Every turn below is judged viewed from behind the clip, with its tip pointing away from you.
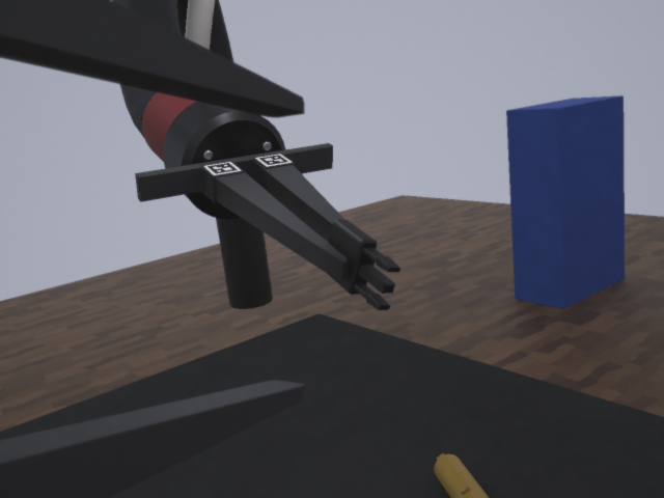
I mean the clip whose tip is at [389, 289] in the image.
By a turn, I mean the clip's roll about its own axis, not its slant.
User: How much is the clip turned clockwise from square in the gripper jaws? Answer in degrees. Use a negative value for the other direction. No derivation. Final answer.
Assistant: -12.6
